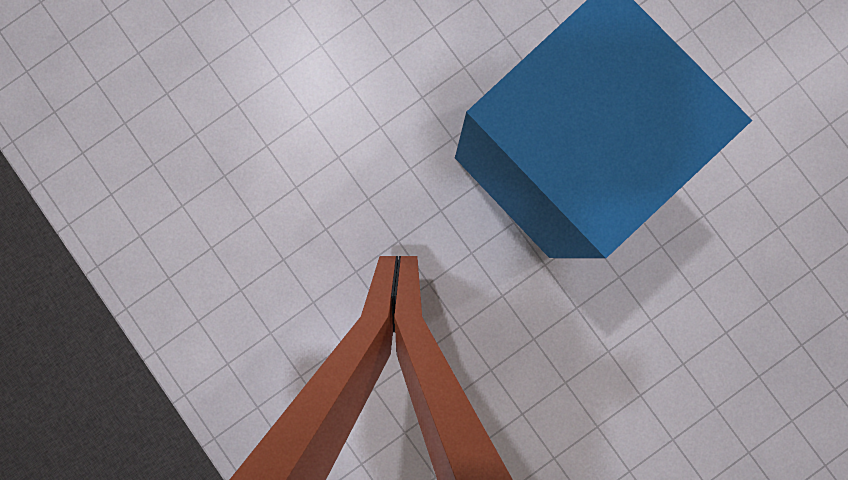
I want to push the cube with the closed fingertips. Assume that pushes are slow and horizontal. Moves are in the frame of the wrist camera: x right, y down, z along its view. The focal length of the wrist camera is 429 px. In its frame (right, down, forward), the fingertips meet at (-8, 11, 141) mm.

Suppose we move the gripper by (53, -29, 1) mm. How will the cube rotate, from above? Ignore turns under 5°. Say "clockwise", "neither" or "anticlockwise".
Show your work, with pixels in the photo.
The push goes from (399, 273) to (560, 185).
In the photo, it goes mostly right.
The center of mass is at (574, 142). Projected to the push's height, it's at (561, 153).
The push's line passes below the center of mass.
Pushing right, below the center of mass, turns it counterclockwise.
Answer: anticlockwise

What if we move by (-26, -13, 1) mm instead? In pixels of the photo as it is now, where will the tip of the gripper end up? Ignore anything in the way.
(319, 234)

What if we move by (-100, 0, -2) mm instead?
(91, 274)
